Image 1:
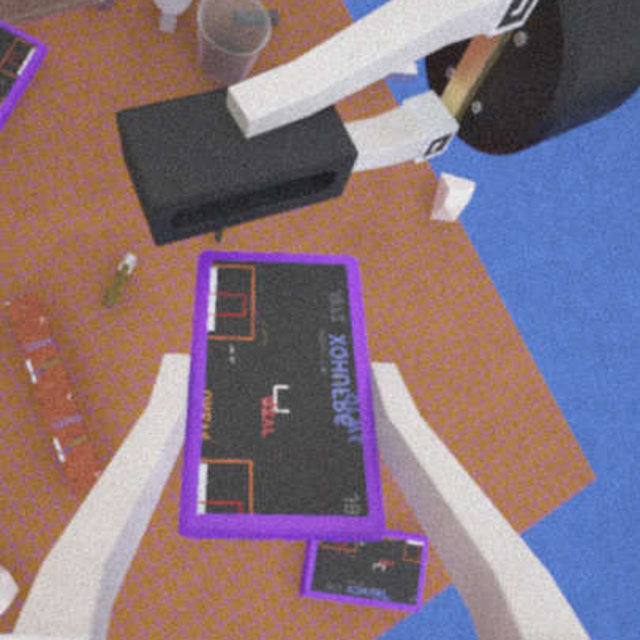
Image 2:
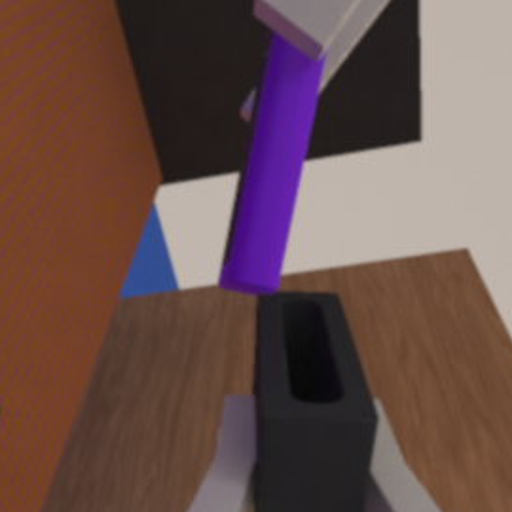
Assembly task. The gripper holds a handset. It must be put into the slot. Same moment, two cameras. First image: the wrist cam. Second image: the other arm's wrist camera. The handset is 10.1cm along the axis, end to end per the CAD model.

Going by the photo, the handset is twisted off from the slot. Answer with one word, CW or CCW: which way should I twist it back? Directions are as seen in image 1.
CW
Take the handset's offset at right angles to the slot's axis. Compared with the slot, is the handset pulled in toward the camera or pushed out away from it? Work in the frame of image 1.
Pushed out
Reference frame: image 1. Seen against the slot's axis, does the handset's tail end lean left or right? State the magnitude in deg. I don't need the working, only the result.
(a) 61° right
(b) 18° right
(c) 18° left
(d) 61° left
c
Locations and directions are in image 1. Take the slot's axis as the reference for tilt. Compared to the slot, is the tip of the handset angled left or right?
Right.
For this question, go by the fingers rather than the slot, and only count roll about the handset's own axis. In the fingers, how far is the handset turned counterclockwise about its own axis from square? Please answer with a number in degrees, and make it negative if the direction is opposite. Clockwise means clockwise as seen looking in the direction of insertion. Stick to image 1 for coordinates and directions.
2
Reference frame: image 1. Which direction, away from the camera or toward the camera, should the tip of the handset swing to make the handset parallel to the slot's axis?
toward
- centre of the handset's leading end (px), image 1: (278, 260)
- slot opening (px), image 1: (255, 201)
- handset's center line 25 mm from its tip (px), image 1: (278, 316)
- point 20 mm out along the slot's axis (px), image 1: (276, 249)
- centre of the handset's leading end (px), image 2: (242, 290)
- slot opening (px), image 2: (307, 342)
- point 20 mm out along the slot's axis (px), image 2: (314, 270)
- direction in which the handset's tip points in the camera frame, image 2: [-0.20, 0.97, 0.12]
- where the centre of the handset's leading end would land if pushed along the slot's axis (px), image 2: (240, 348)
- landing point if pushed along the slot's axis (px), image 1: (262, 225)
